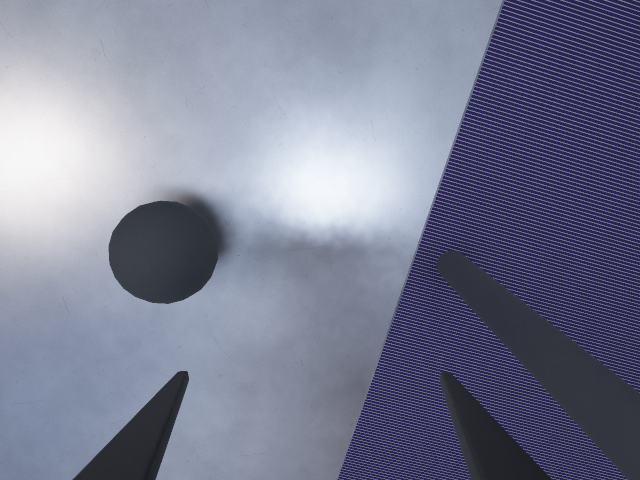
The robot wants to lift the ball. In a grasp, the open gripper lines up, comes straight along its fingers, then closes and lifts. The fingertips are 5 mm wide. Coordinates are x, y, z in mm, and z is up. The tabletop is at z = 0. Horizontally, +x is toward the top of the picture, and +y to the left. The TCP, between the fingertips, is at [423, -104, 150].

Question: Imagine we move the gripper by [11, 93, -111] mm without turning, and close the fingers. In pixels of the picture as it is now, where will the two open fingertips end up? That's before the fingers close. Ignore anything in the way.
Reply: [86, 257] and [233, 258]

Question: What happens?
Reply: It's held firmly, and lifts cleanly.
